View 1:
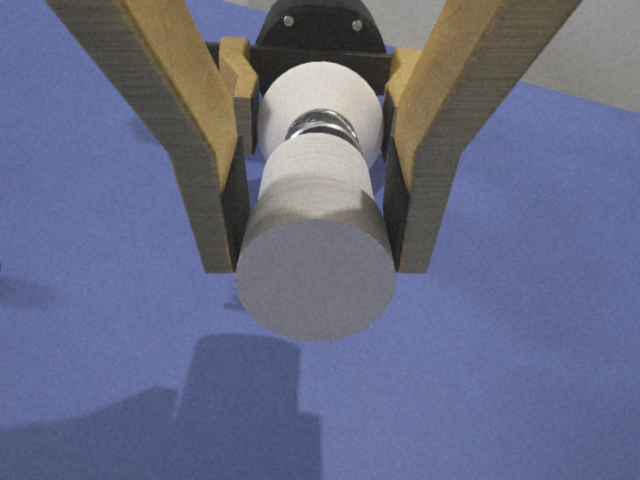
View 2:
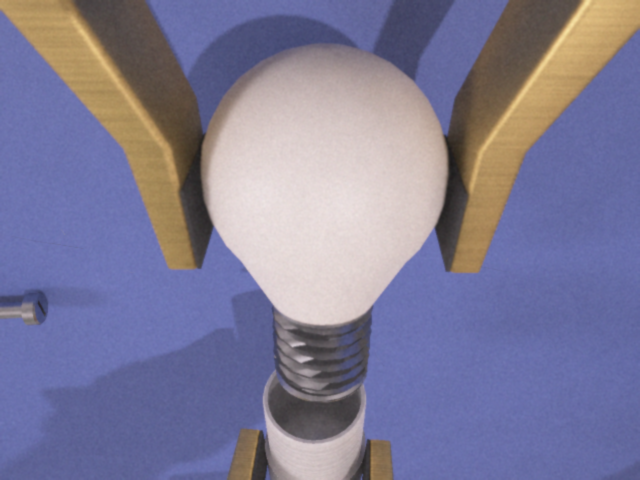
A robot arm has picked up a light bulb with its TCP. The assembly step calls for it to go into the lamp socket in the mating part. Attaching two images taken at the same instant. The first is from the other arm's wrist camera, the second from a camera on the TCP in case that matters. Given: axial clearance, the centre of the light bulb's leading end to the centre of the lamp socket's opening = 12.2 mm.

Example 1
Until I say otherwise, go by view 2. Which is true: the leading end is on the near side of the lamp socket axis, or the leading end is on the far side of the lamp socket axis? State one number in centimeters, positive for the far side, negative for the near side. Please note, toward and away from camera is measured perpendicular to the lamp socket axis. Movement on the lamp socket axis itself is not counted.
+0.05

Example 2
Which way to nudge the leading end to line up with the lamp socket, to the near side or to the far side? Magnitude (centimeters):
0.05 cm to the near side

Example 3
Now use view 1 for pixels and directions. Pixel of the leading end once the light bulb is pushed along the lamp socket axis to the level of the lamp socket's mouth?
(322, 184)

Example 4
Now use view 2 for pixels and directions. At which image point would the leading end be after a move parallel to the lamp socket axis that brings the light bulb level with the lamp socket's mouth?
(321, 393)

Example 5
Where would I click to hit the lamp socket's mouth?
(314, 395)

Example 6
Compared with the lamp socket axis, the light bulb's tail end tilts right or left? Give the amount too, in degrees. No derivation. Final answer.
1° right

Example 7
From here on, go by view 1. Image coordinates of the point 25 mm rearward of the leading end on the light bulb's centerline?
(321, 146)

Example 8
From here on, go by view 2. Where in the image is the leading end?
(321, 369)

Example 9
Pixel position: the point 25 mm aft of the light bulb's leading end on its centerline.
(322, 294)

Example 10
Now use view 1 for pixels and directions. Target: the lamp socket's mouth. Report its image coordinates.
(316, 182)

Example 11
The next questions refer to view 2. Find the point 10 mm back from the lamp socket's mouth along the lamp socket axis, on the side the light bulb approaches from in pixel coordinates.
(314, 375)

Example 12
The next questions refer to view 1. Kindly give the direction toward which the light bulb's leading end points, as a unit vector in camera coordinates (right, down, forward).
[0.01, 0.40, -0.92]

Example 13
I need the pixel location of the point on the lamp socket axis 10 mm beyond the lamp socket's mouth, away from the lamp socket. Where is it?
(316, 166)

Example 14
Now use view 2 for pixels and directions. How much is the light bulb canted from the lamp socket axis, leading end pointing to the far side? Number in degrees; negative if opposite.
-12

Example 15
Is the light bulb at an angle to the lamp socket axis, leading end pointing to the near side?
Yes

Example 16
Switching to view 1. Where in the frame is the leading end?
(322, 165)

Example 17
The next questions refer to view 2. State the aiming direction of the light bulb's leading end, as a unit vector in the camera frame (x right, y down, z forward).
[-0.01, 0.87, 0.48]

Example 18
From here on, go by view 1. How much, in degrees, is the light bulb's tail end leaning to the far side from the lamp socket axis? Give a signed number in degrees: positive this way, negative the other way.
+12

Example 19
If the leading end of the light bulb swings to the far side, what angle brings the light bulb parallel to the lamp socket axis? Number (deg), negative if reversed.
+12
